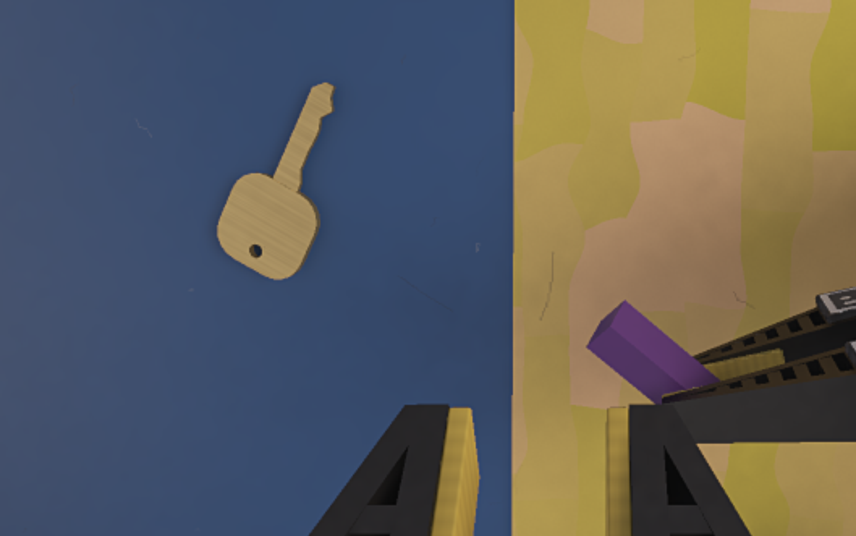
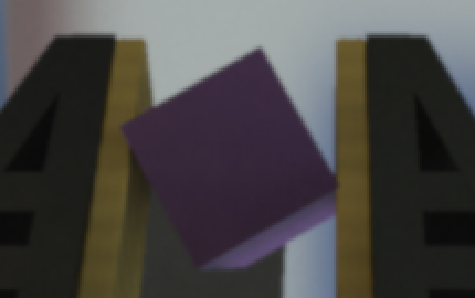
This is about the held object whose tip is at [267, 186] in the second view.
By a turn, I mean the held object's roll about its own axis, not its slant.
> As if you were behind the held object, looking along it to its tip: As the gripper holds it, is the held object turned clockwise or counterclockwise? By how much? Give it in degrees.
Counterclockwise, 30 degrees
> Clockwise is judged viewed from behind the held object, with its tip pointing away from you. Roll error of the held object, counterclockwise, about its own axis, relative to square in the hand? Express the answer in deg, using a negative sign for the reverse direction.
+30
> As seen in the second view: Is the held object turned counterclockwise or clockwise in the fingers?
Counterclockwise
